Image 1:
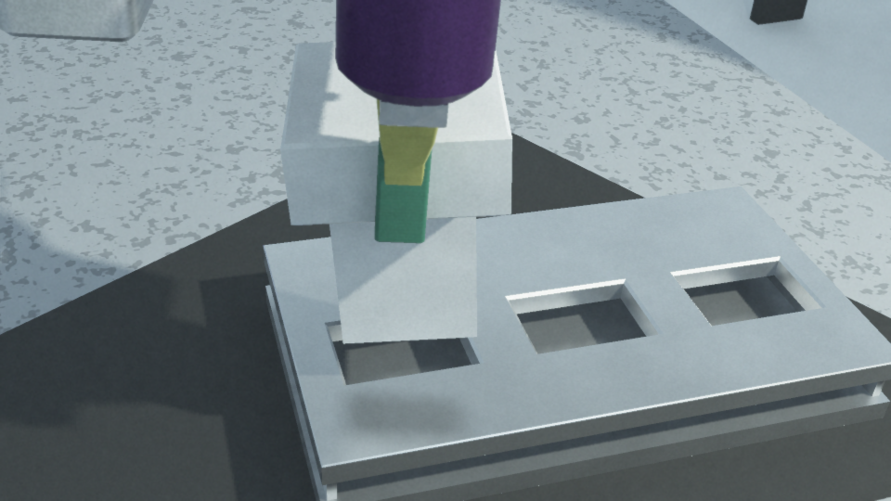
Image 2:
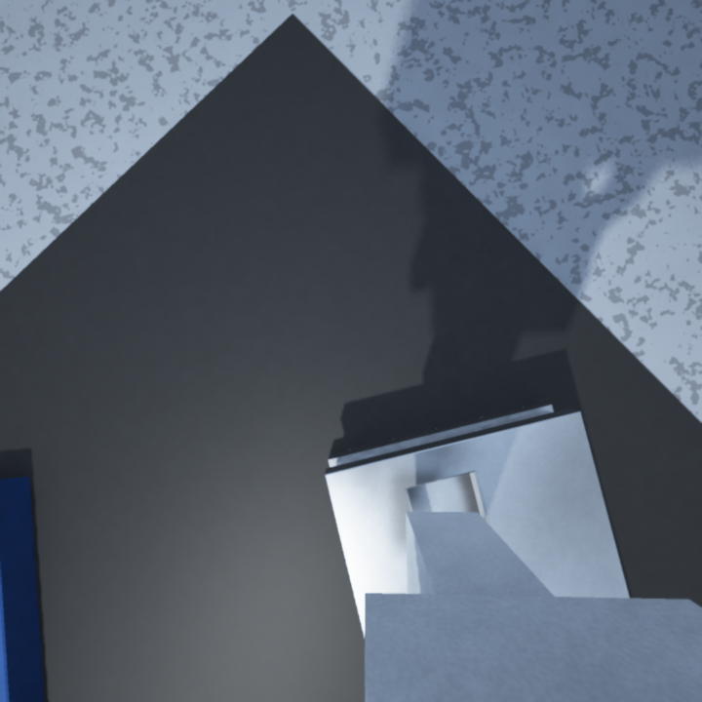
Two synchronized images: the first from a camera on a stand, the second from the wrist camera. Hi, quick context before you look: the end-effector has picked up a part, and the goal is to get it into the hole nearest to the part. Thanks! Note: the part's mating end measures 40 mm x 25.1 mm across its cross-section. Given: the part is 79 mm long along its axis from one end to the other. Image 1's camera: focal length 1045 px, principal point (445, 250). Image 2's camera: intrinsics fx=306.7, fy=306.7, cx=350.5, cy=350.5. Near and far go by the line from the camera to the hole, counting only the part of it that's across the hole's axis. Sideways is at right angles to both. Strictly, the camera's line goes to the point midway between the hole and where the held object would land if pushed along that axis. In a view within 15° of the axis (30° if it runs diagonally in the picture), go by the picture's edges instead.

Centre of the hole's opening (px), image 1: (402, 342)
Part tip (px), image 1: (409, 312)
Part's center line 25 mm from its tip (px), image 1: (405, 248)
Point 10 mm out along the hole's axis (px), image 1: (403, 319)
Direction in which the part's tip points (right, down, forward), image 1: [0.03, 0.79, 0.61]
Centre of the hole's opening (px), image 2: (454, 533)
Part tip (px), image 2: (443, 572)
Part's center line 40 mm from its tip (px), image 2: (493, 686)
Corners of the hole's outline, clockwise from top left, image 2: (407, 489), (475, 472), (501, 577), (433, 594)
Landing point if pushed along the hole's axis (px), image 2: (428, 536)
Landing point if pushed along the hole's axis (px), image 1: (407, 364)
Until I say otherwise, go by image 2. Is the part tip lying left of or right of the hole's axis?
Left
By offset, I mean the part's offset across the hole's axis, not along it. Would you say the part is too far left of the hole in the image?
Yes
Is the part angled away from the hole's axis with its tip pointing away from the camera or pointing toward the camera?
Away
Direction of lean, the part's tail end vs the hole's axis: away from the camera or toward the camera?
Toward
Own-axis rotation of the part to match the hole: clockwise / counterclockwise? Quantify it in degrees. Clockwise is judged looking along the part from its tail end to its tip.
Counterclockwise, 14°
